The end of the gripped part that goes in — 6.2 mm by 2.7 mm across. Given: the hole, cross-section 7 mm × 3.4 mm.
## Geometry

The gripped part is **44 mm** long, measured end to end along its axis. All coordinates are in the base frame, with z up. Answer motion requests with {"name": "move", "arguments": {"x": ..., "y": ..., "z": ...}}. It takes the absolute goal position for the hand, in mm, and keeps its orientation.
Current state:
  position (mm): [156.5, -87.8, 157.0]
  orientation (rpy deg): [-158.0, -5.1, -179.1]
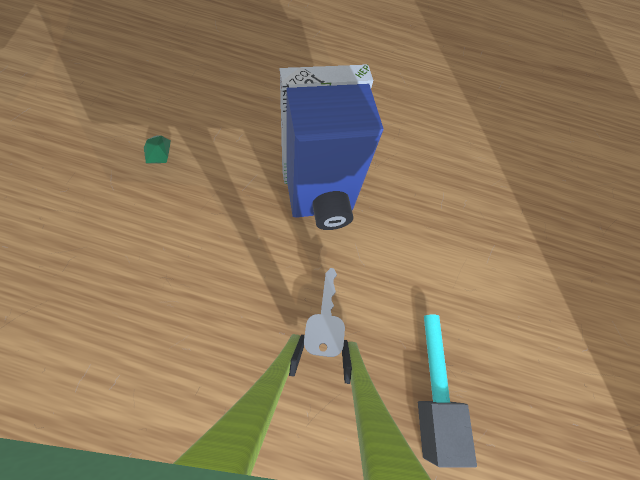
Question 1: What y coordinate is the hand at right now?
-87.8
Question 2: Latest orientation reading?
[-158.0, -5.1, -179.1]
